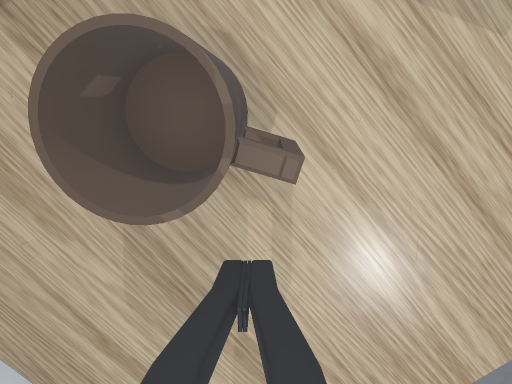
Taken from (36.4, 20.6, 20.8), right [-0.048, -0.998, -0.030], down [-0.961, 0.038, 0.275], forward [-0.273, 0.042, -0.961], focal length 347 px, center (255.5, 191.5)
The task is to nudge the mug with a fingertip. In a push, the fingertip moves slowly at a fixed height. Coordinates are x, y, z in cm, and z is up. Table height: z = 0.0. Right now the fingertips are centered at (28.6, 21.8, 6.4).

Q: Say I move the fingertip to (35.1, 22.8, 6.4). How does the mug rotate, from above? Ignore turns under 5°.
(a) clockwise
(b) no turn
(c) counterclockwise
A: c

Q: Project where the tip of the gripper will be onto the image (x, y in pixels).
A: (213, 129)
